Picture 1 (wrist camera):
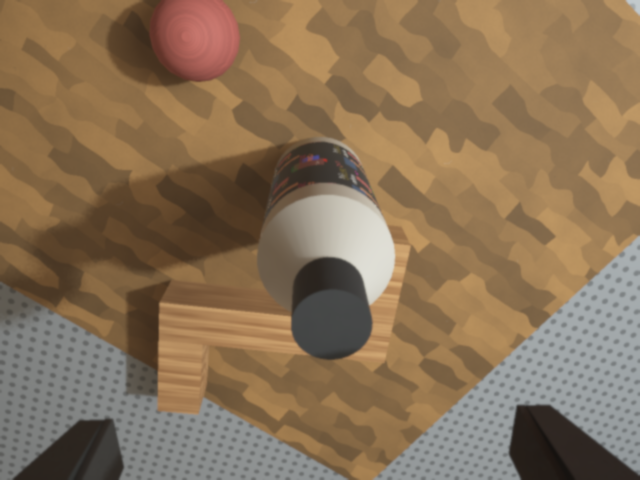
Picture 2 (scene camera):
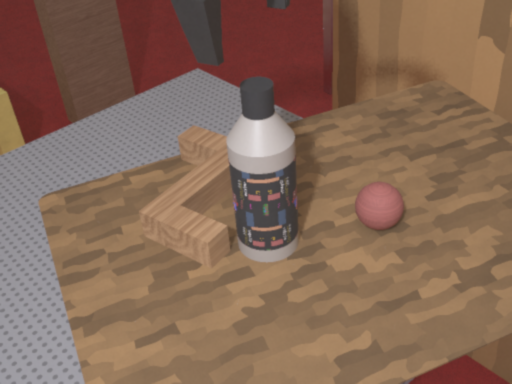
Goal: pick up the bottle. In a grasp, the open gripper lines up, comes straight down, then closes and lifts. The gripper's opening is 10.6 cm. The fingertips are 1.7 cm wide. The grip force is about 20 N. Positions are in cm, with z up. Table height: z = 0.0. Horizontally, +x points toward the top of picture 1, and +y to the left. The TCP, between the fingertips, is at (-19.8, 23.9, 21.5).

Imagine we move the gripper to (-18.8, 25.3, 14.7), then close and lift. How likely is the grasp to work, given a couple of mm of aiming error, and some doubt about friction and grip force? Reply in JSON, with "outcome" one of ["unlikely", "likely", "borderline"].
{"outcome": "likely"}

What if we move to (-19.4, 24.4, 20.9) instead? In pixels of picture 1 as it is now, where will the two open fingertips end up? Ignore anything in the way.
(106, 412) and (486, 400)
